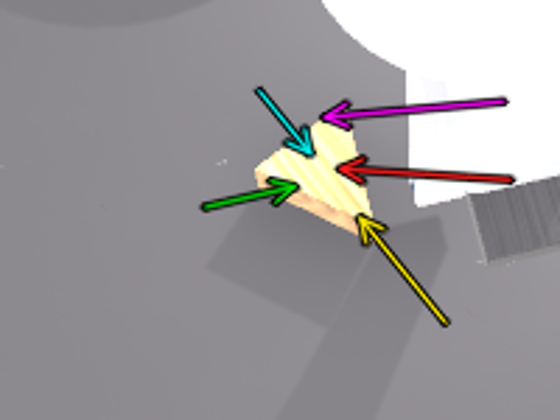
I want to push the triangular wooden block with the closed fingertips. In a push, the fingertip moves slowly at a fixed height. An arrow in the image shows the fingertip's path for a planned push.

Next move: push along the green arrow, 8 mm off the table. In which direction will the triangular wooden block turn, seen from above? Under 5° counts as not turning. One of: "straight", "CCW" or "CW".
CW
